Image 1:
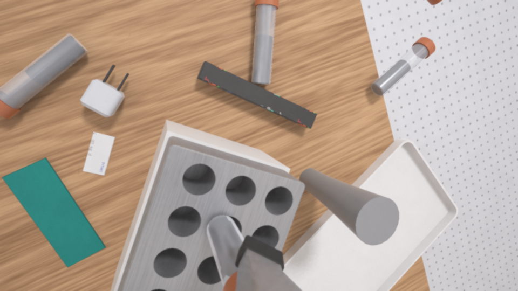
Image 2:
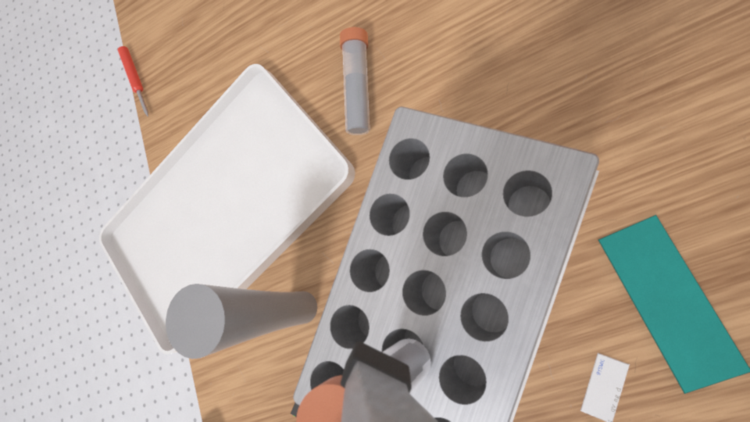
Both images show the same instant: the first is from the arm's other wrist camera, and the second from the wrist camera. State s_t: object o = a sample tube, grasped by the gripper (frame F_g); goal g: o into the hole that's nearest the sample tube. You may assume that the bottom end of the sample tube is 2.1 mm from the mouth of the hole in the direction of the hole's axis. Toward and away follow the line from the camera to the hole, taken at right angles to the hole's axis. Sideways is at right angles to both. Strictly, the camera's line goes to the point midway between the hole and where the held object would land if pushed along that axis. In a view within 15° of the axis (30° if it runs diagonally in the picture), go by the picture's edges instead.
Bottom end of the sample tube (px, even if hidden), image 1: [221, 228]
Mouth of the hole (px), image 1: [226, 230]
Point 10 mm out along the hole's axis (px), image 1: [229, 237]
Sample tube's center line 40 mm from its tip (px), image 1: [233, 257]
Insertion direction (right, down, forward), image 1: [-0.29, -0.17, 0.94]
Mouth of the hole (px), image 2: [402, 351]
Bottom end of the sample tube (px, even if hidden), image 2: [410, 360]
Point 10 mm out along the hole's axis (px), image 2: [396, 355]
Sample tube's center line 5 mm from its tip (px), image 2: [407, 362]
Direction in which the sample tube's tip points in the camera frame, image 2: [0.33, 0.09, 0.94]
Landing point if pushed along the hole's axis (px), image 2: [411, 359]
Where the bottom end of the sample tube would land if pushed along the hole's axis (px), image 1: [220, 227]

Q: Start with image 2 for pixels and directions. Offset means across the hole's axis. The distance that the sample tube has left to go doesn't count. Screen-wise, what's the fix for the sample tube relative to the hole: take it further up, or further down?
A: Take it further up on the screen.

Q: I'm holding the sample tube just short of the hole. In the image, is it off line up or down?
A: down

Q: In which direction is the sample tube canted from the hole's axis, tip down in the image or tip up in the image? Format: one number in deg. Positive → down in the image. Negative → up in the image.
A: -3

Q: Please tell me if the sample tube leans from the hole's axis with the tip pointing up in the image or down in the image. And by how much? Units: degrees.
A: Up, 3°

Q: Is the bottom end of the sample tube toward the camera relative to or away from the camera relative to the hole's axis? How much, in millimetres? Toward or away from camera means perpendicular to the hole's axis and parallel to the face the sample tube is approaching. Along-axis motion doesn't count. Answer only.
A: Toward, 2 mm

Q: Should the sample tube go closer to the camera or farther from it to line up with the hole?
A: Farther
